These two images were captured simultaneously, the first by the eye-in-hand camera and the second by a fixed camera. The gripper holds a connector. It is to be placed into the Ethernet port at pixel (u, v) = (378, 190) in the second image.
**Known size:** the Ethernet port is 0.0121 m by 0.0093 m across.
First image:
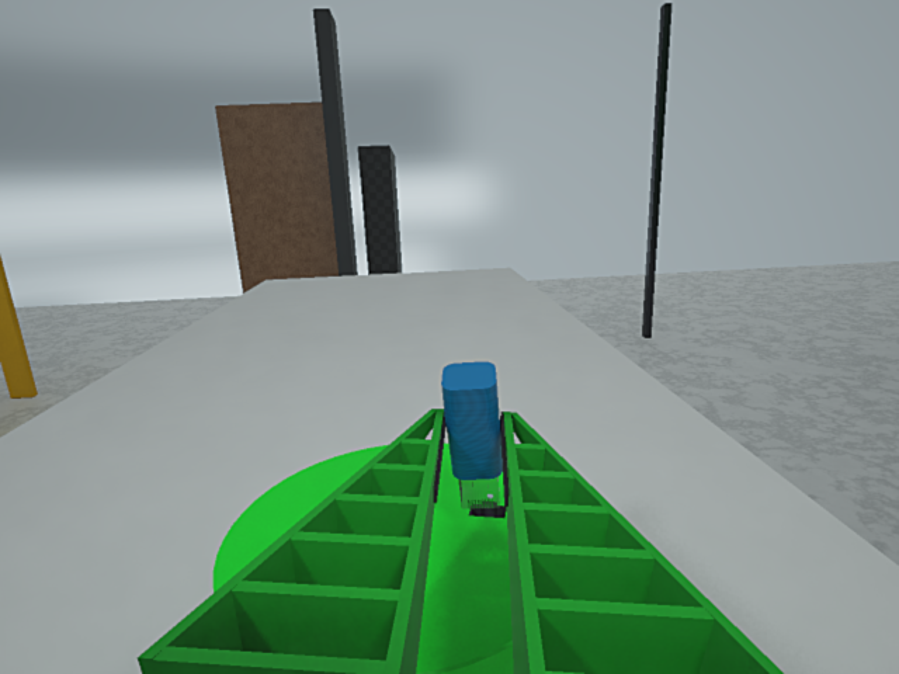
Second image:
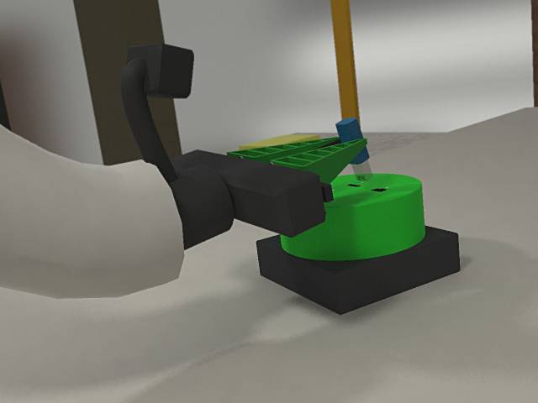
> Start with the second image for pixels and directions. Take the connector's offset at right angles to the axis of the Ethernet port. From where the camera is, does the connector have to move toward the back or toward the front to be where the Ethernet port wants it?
back
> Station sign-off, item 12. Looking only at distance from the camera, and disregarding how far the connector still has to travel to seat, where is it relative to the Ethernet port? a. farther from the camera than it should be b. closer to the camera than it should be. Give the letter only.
b
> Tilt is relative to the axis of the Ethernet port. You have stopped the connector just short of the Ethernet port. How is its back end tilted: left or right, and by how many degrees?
Left, 12°
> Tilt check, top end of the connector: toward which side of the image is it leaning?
Left
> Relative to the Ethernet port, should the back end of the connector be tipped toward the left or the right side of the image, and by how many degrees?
Toward the right side, 12 degrees
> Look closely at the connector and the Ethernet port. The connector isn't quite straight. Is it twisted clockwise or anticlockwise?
anticlockwise
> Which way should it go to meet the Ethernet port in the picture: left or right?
Right
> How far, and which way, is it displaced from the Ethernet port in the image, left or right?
9 mm left
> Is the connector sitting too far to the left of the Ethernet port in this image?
Yes
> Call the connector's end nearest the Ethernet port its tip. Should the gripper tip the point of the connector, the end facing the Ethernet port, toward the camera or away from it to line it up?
Toward the camera
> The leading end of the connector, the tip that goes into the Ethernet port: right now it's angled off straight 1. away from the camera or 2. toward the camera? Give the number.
1
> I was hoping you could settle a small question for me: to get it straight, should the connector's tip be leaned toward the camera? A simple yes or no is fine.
Yes
